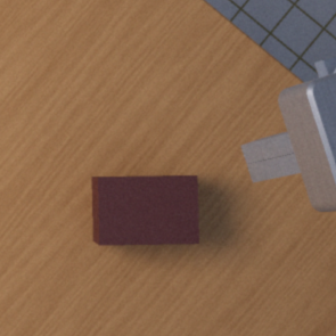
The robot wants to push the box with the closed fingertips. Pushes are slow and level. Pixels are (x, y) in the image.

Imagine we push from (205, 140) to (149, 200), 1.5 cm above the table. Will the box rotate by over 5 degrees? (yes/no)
yes
